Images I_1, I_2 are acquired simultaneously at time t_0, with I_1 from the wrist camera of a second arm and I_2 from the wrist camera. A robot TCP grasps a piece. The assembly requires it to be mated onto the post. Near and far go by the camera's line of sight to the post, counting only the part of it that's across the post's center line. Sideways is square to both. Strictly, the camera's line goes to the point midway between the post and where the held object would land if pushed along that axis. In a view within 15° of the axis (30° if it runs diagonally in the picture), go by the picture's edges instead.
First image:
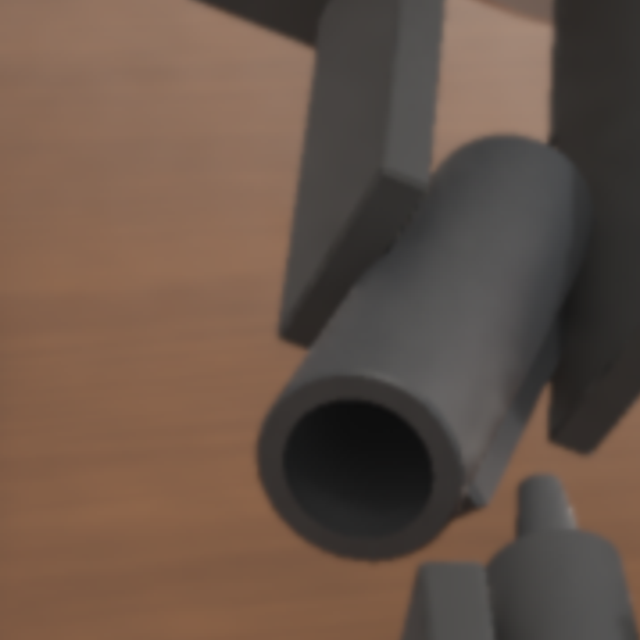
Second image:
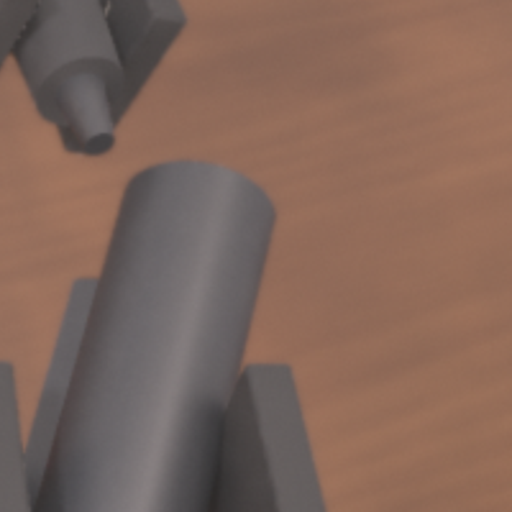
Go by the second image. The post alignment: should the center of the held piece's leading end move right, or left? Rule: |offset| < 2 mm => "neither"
Left
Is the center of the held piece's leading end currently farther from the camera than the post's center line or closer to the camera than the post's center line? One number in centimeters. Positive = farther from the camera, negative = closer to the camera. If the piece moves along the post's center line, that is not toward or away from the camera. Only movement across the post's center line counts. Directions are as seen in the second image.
0.95
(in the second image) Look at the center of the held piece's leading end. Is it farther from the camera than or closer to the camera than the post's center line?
Farther
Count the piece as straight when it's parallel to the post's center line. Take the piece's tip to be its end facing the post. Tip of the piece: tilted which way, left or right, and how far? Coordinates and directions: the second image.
29° to the right
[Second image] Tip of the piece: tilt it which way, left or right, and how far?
29° to the left
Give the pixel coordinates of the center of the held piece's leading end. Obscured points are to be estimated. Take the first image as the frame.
(357,469)
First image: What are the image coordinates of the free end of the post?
(539,487)
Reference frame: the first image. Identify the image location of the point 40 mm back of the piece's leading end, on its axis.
(492,243)
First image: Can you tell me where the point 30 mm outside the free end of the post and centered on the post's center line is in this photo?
(490,166)
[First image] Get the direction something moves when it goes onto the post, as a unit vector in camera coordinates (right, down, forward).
[-0.01, 0.83, -0.56]
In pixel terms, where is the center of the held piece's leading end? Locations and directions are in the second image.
(198,206)
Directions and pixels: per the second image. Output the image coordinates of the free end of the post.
(99,144)
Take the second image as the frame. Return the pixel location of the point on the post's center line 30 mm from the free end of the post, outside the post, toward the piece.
(200,408)
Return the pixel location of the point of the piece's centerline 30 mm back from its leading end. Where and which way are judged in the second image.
(125,488)
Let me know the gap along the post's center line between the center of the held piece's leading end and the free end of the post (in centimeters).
0.34 cm
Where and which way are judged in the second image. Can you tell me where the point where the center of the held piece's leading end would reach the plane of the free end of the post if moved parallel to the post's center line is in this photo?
(187,179)
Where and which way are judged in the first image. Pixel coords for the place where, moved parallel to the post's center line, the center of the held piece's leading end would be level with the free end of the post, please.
(360,509)
